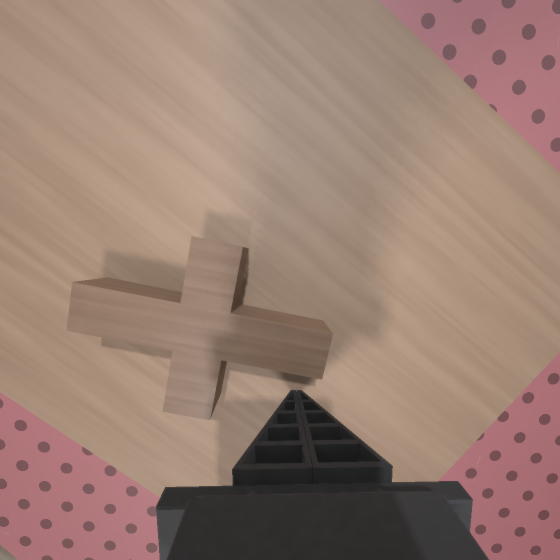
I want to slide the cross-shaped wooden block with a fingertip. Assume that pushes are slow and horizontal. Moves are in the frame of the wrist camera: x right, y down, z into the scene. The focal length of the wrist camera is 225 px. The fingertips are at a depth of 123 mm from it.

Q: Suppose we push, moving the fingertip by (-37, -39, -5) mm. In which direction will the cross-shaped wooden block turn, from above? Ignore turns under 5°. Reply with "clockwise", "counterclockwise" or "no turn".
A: counterclockwise

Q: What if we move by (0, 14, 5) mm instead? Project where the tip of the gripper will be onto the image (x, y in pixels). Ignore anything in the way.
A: (295, 416)
